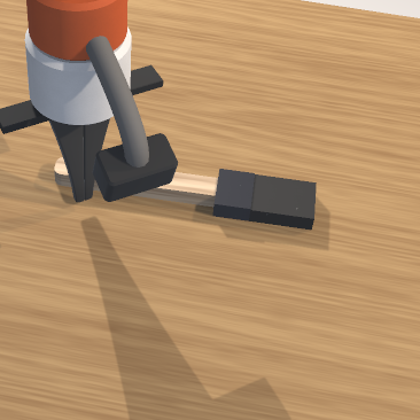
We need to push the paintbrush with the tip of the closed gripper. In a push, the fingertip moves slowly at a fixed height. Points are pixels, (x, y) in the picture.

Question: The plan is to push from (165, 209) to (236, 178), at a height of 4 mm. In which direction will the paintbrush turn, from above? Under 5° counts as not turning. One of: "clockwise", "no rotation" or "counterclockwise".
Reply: no rotation
